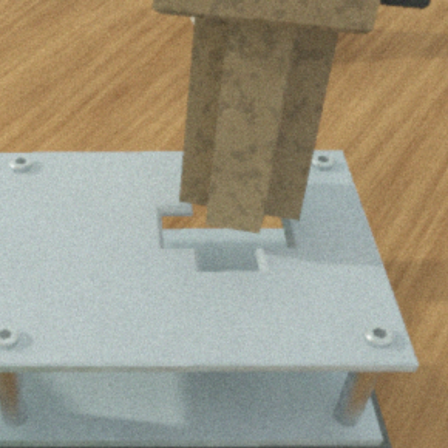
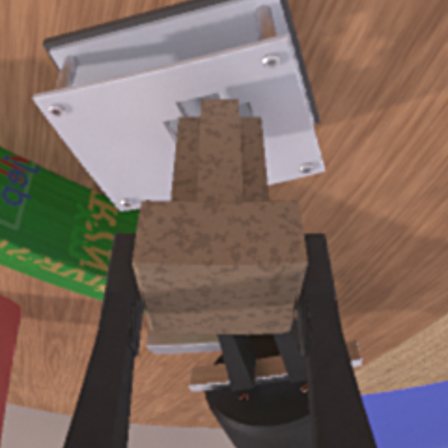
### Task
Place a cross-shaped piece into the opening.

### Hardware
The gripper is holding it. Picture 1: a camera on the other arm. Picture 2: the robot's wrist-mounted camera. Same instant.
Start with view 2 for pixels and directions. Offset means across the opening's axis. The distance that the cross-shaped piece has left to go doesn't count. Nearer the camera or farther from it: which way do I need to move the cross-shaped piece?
Farther from it.
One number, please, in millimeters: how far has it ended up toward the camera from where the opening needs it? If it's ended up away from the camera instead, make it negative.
+3.6 mm
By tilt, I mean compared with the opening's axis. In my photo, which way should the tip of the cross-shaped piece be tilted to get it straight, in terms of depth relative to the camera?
Toward the camera
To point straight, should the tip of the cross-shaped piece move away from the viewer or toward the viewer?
toward
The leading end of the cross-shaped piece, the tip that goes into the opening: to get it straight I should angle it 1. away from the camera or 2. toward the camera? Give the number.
2
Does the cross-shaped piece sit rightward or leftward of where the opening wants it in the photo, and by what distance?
Rightward, 2.2 mm
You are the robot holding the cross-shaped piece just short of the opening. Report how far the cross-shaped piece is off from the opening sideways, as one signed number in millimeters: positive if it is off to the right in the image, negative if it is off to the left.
+2.2 mm
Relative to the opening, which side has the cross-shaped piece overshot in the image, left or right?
Right
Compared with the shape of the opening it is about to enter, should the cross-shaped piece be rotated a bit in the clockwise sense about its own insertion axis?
No
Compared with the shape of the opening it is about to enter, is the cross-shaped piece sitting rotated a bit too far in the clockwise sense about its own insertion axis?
Yes
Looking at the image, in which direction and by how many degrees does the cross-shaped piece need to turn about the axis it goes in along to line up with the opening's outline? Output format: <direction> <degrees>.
counterclockwise 17
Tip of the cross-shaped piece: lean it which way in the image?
Left
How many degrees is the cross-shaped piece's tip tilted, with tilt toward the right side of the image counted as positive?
2°
